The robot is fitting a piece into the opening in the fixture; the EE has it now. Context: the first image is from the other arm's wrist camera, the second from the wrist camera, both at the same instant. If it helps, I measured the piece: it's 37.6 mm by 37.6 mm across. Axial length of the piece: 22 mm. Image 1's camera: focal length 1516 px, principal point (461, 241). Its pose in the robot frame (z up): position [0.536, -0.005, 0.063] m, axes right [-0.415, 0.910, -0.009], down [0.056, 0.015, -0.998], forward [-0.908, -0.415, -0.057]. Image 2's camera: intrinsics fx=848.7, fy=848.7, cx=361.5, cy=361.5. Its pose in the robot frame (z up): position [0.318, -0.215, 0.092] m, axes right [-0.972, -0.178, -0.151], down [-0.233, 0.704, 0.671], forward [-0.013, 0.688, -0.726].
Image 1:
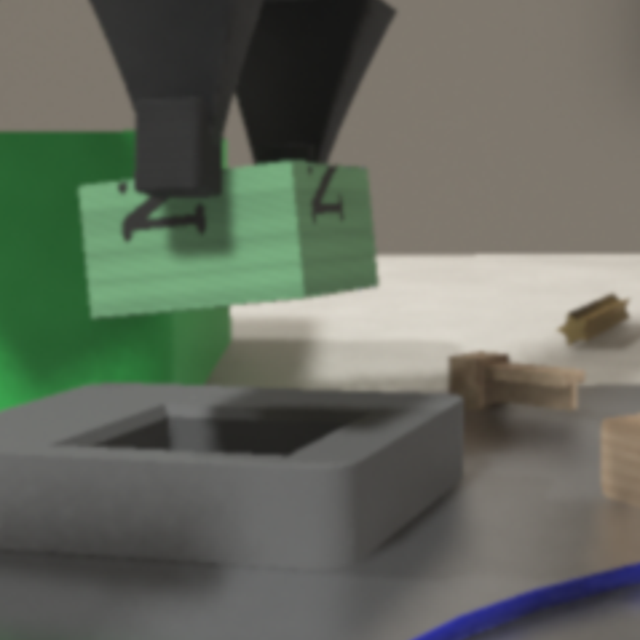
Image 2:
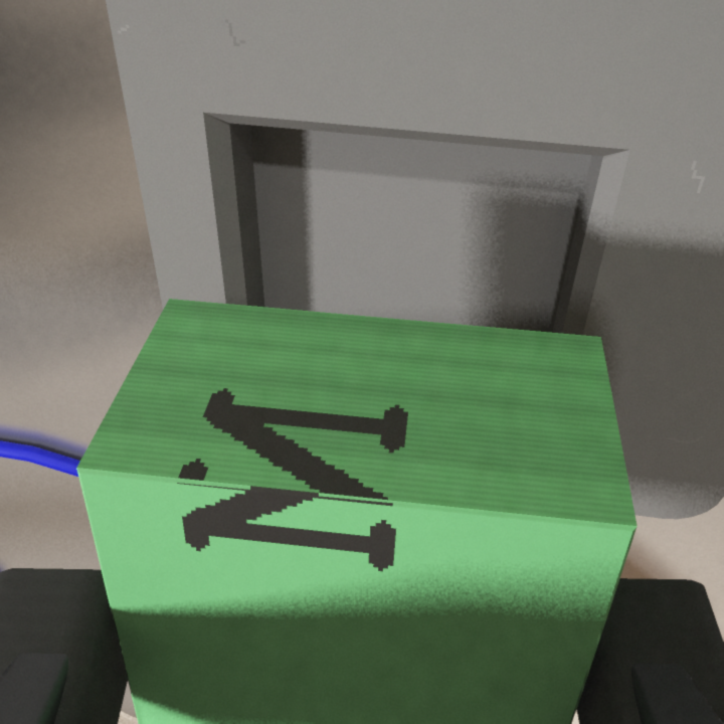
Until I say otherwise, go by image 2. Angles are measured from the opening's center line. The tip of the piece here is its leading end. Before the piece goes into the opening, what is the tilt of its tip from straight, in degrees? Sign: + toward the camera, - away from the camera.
-6.0°
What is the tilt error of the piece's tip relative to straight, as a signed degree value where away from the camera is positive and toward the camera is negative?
+6.0°
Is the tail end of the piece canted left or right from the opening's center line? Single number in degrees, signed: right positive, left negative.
+1.4
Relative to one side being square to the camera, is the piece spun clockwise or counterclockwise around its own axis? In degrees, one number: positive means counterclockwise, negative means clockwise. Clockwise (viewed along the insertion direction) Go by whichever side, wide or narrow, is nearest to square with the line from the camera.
+3.9
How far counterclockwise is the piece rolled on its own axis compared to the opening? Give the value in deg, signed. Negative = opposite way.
0.0
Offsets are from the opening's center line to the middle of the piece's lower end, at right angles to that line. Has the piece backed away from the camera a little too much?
Yes
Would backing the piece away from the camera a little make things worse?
Yes
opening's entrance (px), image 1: (219, 427)
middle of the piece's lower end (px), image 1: (242, 302)
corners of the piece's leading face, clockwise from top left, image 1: (91, 318), (190, 304), (379, 287), (304, 299)
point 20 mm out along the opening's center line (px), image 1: (217, 313)
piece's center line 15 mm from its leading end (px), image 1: (234, 216)
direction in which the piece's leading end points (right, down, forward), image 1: [0.10, 1.00, 0.00]
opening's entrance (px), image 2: (401, 298)
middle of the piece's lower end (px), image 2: (373, 471)
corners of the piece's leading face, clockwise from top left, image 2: (170, 297), (600, 335), (533, 609), (204, 572)
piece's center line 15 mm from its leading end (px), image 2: (355, 592)
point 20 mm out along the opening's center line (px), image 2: (377, 424)
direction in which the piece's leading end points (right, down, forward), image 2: [0.11, -0.60, 0.79]
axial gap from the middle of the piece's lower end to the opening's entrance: 22.1 mm
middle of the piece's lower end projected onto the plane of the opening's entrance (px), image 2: (399, 329)
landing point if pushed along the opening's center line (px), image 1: (244, 428)
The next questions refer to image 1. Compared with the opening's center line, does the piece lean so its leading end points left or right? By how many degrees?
4.5 deg right
